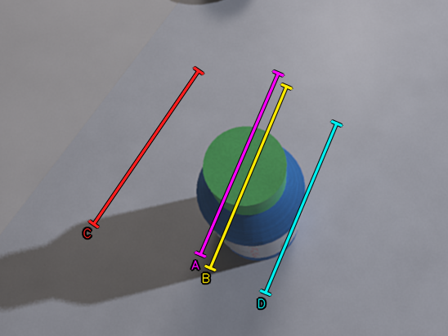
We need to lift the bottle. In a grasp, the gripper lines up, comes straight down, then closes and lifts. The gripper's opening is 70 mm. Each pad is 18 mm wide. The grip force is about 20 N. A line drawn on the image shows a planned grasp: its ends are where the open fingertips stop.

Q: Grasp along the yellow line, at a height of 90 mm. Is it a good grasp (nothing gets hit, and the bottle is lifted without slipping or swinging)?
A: Yes.
